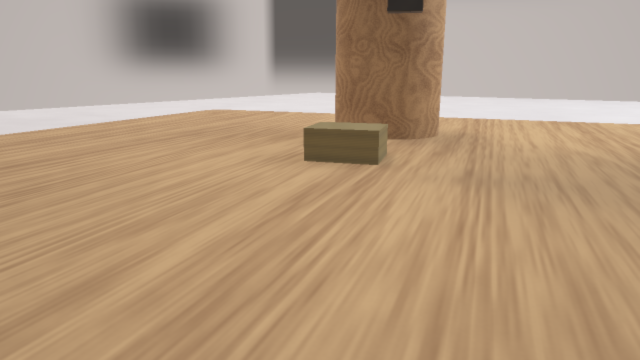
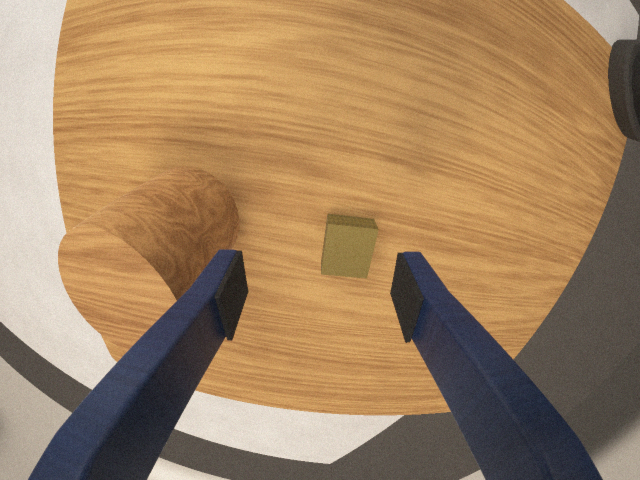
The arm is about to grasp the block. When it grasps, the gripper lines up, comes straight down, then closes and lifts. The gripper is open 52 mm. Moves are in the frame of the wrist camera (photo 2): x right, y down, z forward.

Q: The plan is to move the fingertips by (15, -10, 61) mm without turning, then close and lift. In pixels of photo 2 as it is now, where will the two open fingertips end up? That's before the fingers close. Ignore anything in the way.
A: (300, 241) and (391, 242)

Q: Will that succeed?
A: Yes

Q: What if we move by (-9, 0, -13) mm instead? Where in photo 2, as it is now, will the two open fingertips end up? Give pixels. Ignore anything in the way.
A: (209, 275) and (376, 279)

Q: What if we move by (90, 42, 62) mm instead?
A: (422, 325) and (490, 318)
